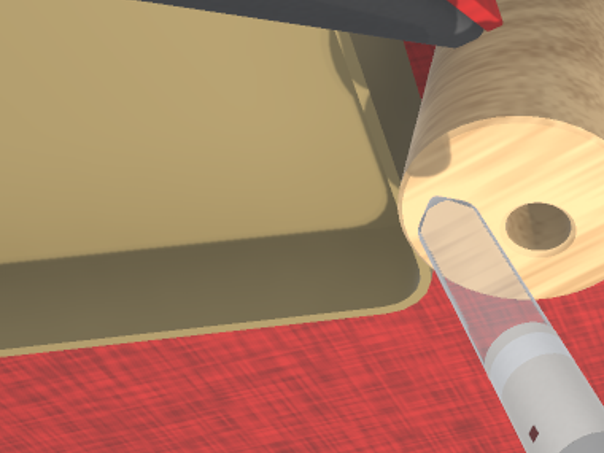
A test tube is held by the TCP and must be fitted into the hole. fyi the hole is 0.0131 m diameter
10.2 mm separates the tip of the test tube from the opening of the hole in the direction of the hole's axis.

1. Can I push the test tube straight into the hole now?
Not yet. Tilt the test tube's rear end 20° to the left and 15° away from the viewer, pivoting on its tip. Move the test tube 19.2 mm to the right and 13.3 mm away from the viewer. Then push it straight in.

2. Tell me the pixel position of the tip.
(436, 202)

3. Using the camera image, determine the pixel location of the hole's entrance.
(538, 230)

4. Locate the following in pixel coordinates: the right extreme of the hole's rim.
(570, 234)

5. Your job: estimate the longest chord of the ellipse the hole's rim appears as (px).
66

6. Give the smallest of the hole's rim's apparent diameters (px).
48

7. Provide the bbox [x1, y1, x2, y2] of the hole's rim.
[504, 206, 571, 254]

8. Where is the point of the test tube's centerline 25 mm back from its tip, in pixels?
(475, 272)

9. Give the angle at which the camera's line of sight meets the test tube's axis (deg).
30

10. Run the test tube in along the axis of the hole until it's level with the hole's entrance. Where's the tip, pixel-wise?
(443, 167)
